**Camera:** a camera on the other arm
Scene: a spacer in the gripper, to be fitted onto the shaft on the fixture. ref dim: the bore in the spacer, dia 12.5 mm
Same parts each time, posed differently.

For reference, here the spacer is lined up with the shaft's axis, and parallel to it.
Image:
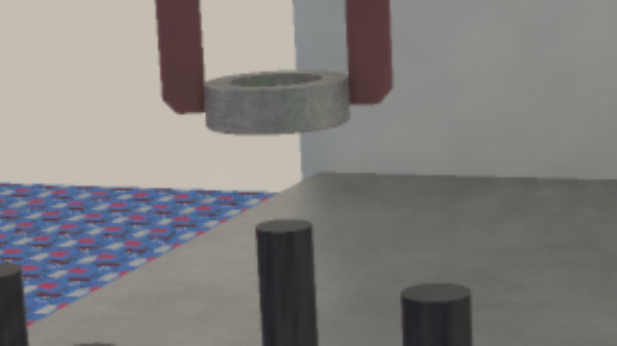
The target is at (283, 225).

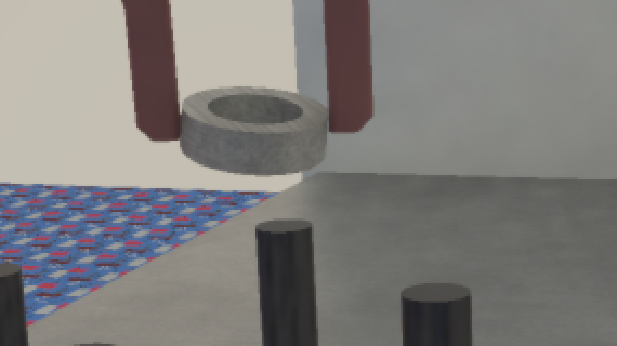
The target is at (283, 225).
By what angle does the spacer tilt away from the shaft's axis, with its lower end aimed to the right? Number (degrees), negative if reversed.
-7
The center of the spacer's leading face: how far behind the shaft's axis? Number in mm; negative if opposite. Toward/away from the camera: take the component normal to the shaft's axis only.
-2.9
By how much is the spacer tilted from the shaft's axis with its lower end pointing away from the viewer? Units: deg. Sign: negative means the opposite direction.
+9
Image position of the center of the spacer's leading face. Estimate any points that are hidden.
(252, 150)
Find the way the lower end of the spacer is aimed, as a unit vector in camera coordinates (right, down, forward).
[-0.06, 0.93, 0.36]

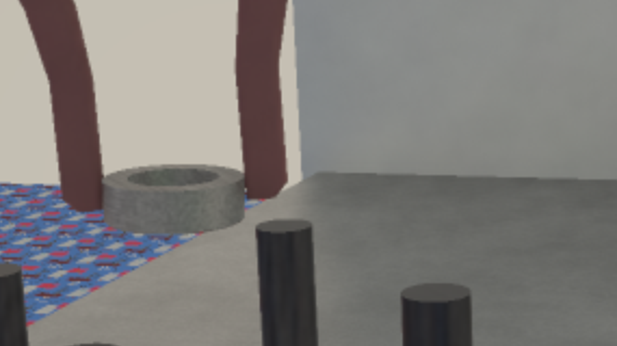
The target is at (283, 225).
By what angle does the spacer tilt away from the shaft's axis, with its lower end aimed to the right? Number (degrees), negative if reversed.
-2
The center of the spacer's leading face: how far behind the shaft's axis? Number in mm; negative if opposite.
+2.0
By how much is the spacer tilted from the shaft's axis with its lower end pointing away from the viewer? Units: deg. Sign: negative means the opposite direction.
0
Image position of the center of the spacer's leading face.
(174, 219)
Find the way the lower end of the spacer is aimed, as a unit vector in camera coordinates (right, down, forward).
[0.02, 0.98, 0.20]
